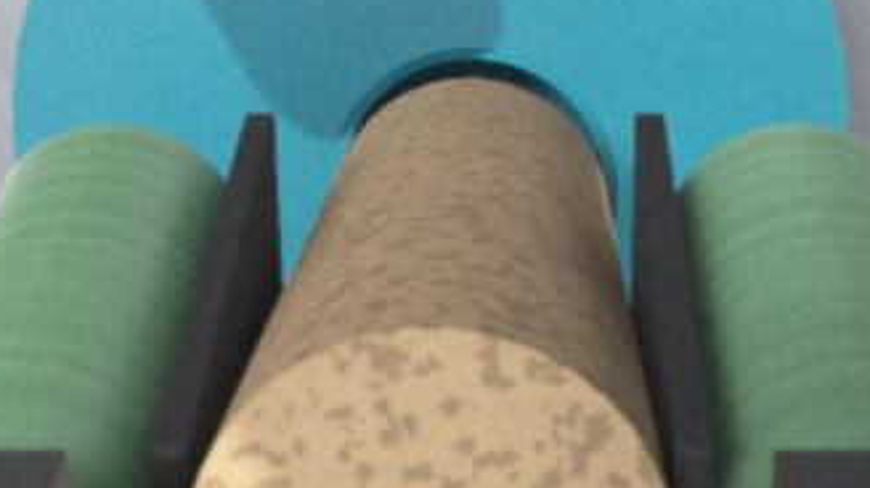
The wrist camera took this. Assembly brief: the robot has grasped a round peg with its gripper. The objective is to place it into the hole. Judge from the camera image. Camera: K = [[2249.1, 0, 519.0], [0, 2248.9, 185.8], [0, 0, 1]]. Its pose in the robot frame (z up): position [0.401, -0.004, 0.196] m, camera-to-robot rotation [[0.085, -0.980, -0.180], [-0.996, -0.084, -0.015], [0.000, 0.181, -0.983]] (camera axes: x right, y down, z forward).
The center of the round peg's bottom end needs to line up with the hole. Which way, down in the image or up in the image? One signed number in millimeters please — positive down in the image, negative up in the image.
-0.1
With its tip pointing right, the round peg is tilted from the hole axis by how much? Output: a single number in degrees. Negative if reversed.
0
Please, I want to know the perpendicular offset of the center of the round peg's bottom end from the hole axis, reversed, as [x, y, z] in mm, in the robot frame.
[0.1, 0.0, 0.0]
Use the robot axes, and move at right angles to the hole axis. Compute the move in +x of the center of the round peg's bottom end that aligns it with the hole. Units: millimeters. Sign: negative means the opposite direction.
0.1
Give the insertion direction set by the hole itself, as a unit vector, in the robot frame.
[0.00, 0.00, -1.00]
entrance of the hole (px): (472, 192)
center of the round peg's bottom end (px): (469, 215)
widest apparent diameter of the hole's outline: 266 px
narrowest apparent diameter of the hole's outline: 259 px
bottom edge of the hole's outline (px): (472, 321)
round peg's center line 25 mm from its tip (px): (460, 302)
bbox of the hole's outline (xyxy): [339, 60, 605, 321]
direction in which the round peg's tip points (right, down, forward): [0.00, -0.18, 0.98]
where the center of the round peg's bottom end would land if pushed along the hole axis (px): (472, 193)
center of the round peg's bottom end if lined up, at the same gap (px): (470, 214)
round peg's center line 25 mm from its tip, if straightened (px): (460, 302)
